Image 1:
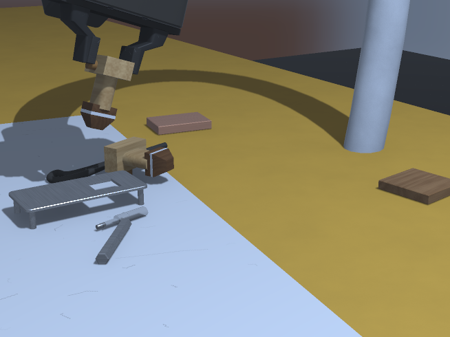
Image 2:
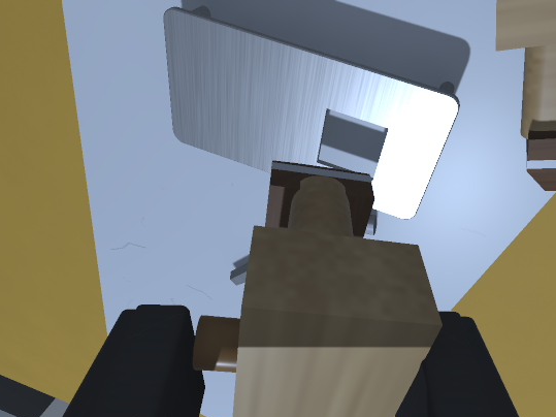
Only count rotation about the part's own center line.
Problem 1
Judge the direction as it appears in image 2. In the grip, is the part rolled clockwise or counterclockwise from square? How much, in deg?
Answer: Clockwise, 7 degrees
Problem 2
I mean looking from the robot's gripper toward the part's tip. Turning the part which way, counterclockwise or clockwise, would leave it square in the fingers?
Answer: Counterclockwise
